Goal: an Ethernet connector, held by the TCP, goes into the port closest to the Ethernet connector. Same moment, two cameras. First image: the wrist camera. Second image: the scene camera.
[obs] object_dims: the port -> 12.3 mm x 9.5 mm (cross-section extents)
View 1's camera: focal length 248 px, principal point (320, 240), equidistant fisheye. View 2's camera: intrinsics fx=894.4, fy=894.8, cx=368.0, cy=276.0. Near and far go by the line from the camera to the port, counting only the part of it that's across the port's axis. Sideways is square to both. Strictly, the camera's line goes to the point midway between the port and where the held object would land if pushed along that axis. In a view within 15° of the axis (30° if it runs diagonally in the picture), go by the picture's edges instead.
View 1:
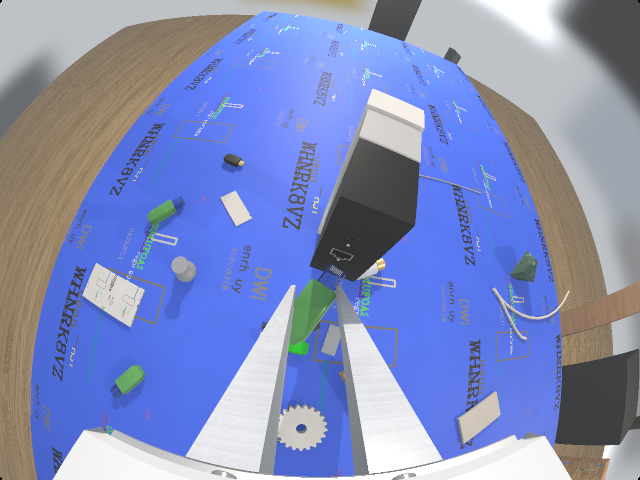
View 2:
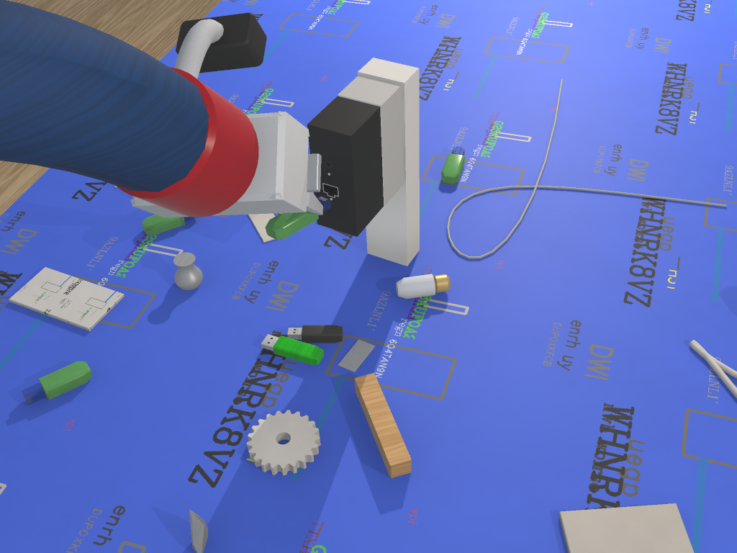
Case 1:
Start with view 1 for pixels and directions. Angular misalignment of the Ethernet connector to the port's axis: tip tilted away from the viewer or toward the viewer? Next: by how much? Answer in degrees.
away, 3°

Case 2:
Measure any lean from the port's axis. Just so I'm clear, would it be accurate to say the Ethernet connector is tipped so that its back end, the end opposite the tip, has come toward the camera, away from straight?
Yes

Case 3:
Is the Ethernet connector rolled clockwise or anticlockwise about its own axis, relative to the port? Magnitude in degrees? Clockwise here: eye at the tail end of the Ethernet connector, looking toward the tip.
anticlockwise, 9°

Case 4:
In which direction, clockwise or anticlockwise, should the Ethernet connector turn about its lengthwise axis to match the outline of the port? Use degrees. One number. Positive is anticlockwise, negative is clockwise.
-9

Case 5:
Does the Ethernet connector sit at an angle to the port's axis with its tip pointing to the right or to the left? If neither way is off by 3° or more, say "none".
right

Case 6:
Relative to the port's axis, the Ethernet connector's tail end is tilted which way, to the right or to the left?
left

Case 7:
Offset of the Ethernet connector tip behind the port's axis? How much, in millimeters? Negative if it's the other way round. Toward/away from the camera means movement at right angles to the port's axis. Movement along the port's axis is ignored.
4.4

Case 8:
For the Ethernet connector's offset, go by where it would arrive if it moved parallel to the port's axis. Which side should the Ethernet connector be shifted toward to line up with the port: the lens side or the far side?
the lens side
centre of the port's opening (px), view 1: (341, 254)
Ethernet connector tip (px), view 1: (337, 270)
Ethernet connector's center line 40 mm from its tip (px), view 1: (299, 321)
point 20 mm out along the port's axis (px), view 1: (332, 283)
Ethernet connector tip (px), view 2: (326, 201)
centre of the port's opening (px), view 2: (330, 189)
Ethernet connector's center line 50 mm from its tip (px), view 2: (274, 231)
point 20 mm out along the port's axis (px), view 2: (317, 204)
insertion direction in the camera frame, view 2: [0.48, -0.60, 0.64]
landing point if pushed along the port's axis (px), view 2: (332, 194)
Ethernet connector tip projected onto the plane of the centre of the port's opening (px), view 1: (341, 257)
